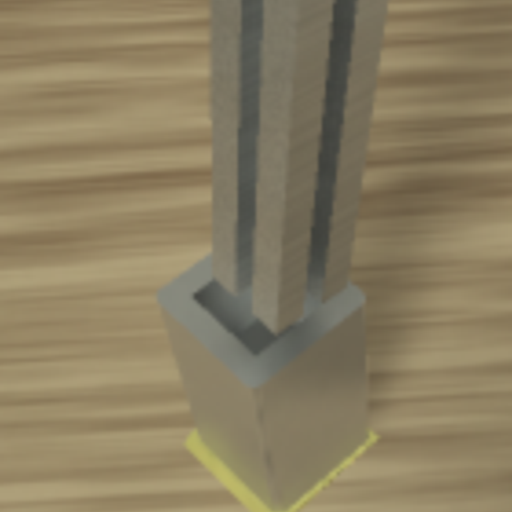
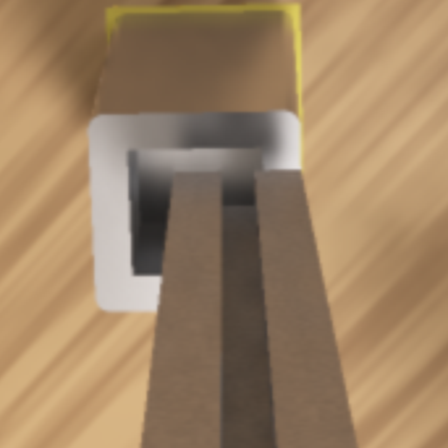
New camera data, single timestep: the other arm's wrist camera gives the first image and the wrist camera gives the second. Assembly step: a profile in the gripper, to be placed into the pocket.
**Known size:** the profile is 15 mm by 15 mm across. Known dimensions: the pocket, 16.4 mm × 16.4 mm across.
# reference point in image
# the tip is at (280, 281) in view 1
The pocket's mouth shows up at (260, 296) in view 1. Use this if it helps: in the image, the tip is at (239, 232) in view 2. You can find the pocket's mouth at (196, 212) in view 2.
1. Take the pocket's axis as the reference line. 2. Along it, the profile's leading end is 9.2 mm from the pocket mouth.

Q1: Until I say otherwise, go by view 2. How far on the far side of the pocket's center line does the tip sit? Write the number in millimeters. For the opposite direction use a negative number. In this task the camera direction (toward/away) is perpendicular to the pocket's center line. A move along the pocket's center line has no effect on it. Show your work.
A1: View 2: tip at (239, 232), pocket at (196, 212)
View 1: tip at (280, 281), pocket at (260, 296)
Let g be the gap along the axis, d the offset away from view 2's camera, and s the offset to the right in view 2
s ≈ 5.2 mm
In view 2 it looks 2.0 mm out along the axis: 0.33 g + 0.94 d - 0.03 s = 2.0
In view 1 it looks 1.9 mm out along the axis: 0.57 g - 0.4 d - 0.72 s = 1.9
Solving: g = 9.2 mm, d = -0.9 mm
Answer: -0.9
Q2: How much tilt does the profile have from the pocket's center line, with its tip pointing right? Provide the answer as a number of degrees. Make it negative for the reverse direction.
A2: 0
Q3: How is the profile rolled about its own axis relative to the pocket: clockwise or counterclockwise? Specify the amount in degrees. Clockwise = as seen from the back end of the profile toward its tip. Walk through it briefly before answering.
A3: Across its tip, its midline runs from (175, 234) to (302, 231)
Matched to the pocket, that would run from (175, 234) to (302, 231)
So it's rolled about 0°
Answer: 0°
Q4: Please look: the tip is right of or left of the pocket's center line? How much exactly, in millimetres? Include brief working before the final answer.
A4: Tip at (239, 232), pocket at (196, 212)
Gap along the axis ≈ 9.2 mm
Pushed straight in, it lands at (239, 207)
Its miss has a component of 42.8 px right
Scale that way ≈ 8.16 px/mm
Offset = 42.8 / 8.16 = 5.2 mm
Answer: right, 5.2 mm
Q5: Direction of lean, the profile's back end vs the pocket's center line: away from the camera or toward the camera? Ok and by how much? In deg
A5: toward, 8°
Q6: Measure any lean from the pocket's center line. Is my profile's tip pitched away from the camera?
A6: Yes.
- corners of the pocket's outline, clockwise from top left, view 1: (190, 295), (265, 241), (330, 297), (255, 356)
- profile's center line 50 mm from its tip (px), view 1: (298, 17)
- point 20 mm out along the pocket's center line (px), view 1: (248, 221)
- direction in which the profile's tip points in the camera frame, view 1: [-0.14, 0.58, 0.80]
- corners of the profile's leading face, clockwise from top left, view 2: (174, 172), (301, 169), (303, 292), (177, 295)
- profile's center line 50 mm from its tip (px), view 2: (242, 331)
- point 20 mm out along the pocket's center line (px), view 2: (192, 269)
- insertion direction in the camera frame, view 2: [-0.01, -0.28, 0.96]
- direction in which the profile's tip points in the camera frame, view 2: [-0.02, -0.14, 0.99]
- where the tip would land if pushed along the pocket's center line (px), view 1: (284, 314)
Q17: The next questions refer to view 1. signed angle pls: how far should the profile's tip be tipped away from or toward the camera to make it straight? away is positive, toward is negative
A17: +4°
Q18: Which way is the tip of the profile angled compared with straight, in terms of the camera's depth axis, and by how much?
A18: Toward the camera, 4°
